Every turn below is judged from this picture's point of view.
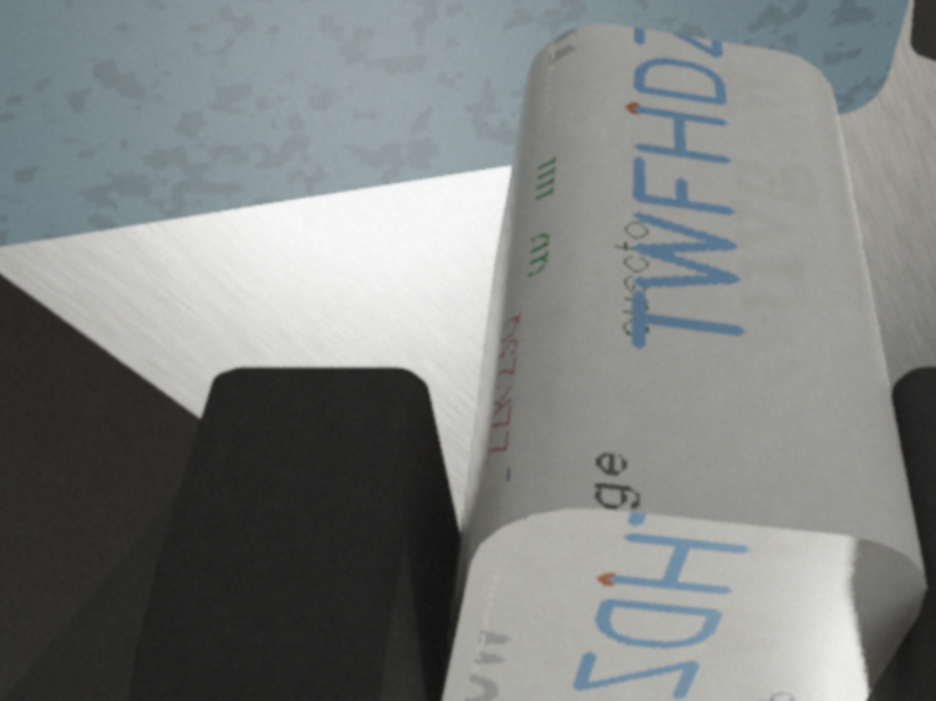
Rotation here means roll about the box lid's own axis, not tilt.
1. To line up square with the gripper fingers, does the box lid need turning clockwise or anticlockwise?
anticlockwise

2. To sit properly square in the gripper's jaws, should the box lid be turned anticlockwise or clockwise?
anticlockwise
